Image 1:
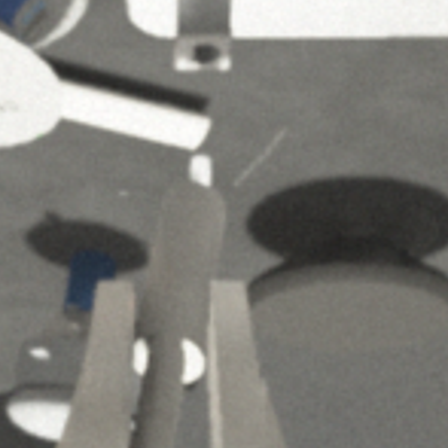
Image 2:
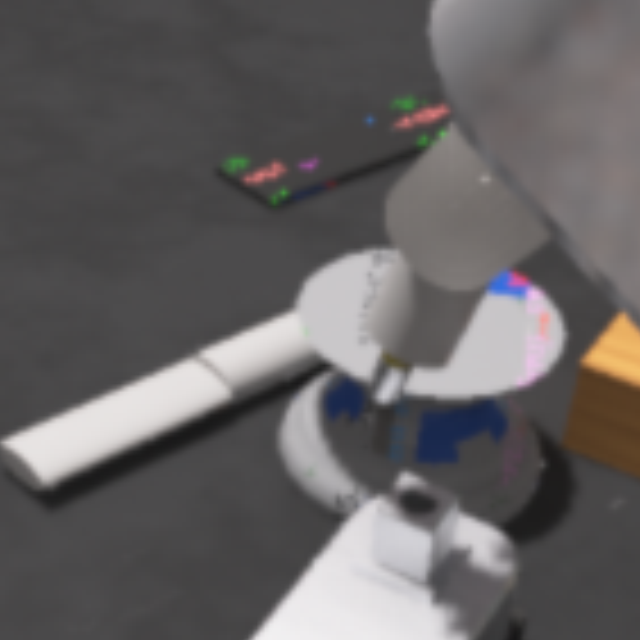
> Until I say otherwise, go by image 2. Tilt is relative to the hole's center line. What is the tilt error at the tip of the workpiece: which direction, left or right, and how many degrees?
Left, 17.0°

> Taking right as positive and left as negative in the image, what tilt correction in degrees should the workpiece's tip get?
17.0°

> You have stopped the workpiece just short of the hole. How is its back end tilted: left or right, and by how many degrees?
Right, 17.0°

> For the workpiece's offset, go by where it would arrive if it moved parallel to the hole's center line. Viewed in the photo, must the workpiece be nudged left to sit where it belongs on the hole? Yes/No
No

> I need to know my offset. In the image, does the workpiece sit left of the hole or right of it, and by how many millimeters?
Left of it, 6.3 mm

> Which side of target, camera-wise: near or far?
Far.
